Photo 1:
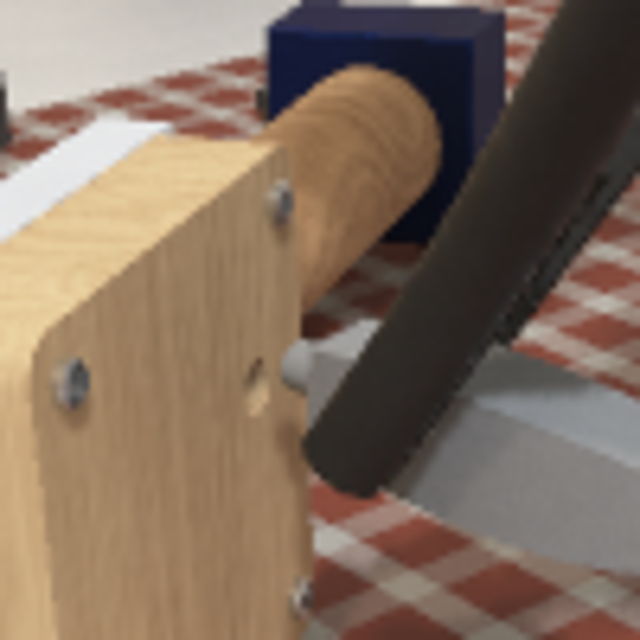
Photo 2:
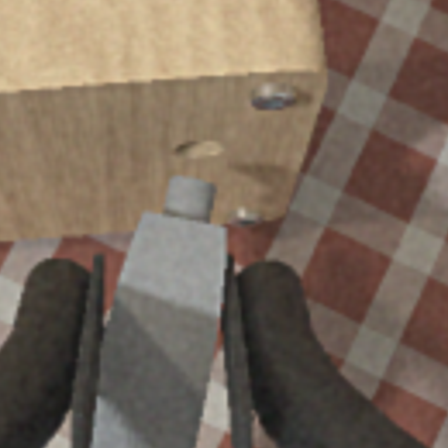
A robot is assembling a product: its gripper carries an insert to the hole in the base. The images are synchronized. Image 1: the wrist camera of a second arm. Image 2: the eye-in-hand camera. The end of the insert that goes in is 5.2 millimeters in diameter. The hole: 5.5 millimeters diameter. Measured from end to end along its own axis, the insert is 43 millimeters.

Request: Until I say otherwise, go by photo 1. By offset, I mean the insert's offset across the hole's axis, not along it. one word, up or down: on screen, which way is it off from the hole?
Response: up
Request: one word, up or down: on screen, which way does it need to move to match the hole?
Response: down
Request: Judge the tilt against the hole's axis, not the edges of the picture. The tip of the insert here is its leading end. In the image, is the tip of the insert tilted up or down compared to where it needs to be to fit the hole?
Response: up
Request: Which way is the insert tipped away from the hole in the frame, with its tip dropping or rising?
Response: rising
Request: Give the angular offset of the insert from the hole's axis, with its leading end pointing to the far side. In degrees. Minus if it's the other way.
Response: 12.1
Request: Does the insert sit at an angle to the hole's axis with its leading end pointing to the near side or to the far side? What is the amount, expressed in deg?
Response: 12.1 degrees to the far side
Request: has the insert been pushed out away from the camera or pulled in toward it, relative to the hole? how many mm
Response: pulled in toward the camera, 2.4 mm
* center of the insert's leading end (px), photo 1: (295, 364)
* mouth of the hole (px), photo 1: (256, 387)
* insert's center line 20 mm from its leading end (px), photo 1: (461, 427)
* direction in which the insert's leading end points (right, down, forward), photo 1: [-0.79, -0.31, 0.53]
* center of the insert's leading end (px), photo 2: (193, 182)
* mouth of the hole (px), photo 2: (197, 149)
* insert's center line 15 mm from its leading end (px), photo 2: (165, 318)
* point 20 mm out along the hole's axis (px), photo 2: (213, 325)
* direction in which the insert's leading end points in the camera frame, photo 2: [0.20, -0.97, 0.11]
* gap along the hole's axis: 4.9 mm
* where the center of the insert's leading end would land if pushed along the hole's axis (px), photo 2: (189, 140)
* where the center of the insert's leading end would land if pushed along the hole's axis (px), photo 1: (250, 359)
